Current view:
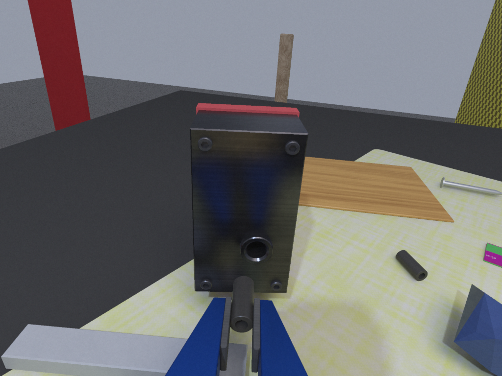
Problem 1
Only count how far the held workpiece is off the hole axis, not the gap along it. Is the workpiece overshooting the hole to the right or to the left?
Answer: left
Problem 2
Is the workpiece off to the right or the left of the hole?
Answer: It's off to the left.
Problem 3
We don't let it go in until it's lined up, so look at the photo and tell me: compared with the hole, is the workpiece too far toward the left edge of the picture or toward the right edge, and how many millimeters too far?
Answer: Toward the left edge, 5.8 mm
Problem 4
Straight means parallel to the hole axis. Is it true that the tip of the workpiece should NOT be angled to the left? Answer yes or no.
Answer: no
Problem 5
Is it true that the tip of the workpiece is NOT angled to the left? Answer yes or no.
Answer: yes
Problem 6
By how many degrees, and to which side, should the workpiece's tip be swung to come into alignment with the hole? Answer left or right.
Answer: 2.8 degrees, left
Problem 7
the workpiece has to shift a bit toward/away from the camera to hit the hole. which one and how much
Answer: toward, 7.0 mm
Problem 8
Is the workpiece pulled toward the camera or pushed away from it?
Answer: pushed
